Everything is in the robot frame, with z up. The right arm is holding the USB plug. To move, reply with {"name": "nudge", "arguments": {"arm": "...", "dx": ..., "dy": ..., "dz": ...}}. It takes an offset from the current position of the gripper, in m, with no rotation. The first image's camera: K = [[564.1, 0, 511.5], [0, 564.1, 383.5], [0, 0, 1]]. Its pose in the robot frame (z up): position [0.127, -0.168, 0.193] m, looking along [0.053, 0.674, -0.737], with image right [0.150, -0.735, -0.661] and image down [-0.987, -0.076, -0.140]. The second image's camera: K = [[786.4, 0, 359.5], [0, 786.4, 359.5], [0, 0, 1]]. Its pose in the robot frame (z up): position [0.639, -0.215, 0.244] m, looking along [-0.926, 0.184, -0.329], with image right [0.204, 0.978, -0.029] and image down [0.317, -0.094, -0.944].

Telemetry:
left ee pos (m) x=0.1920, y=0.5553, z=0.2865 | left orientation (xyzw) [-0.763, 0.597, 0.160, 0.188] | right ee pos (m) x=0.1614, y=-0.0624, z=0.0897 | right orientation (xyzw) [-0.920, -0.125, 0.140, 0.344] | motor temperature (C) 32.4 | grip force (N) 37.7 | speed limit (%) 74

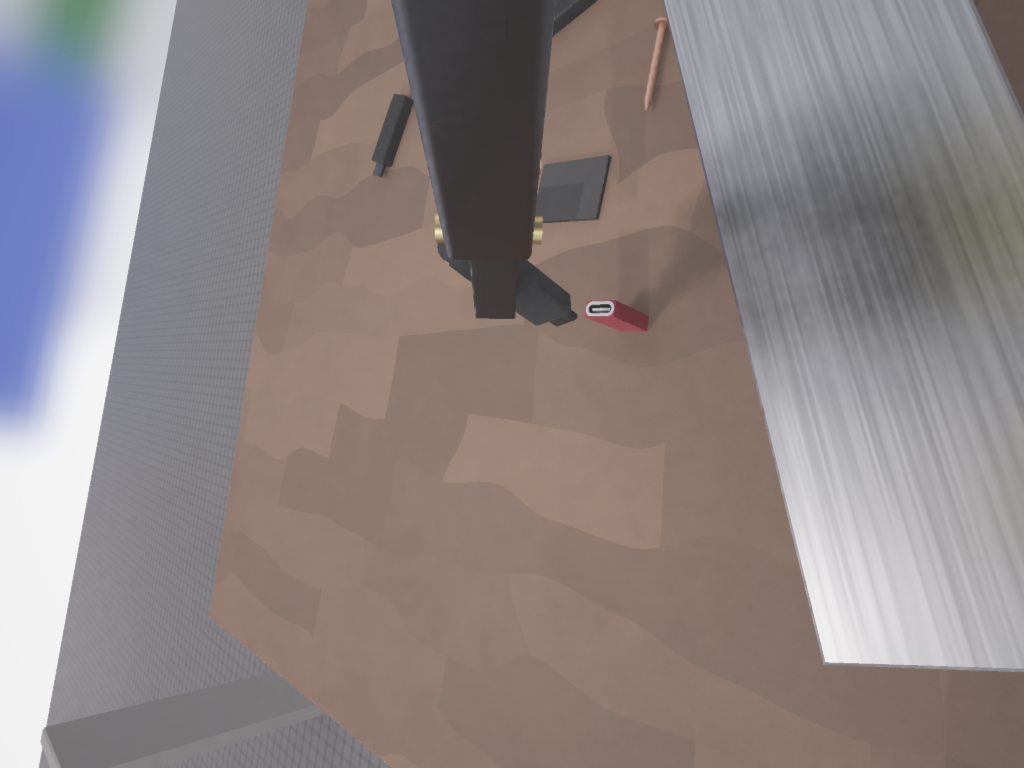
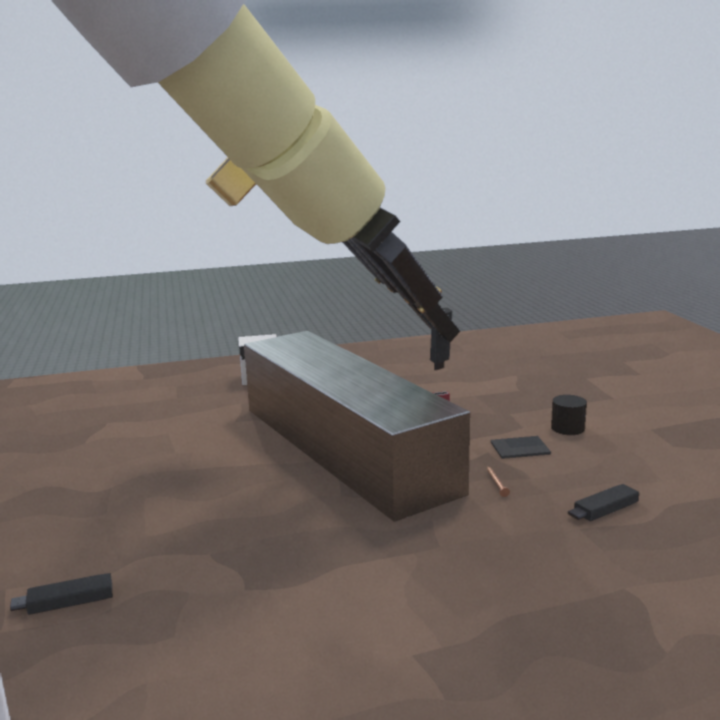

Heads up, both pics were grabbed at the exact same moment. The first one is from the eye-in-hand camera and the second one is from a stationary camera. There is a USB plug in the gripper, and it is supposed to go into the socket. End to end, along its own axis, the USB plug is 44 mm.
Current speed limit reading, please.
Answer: 74%
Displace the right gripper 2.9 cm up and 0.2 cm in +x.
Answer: {"name": "nudge", "arguments": {"arm": "right", "dx": 0.0020, "dy": 0.0000, "dz": 0.0290}}
